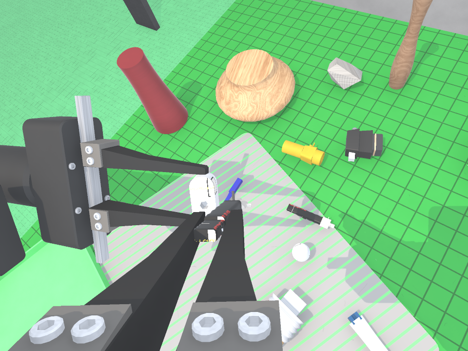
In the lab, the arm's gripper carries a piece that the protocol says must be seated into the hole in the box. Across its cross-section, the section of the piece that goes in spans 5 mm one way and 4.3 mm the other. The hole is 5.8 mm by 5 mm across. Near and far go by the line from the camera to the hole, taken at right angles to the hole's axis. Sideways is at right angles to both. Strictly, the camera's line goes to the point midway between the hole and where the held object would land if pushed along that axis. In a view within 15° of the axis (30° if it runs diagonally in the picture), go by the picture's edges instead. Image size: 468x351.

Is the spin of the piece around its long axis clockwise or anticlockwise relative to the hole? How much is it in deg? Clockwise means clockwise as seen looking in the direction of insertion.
Unclear from this view: probably between 16 deg clockwise and 16 deg anticlockwise. A closer look or another angle would help.
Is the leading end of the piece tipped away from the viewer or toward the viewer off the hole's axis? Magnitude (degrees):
away, 3 deg
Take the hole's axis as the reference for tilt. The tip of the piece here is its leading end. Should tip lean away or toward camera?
toward
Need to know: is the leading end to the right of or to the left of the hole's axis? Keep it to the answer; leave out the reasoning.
right
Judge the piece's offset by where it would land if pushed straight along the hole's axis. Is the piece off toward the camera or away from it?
toward
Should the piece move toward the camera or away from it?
away
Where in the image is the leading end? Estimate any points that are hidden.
(239, 201)
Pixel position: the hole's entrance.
(204, 205)
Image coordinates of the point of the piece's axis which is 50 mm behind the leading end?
(213, 226)
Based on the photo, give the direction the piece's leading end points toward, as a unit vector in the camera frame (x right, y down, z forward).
[0.22, -0.13, 0.97]
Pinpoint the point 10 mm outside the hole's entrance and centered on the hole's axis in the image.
(201, 210)
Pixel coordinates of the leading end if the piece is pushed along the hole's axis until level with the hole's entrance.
(241, 192)
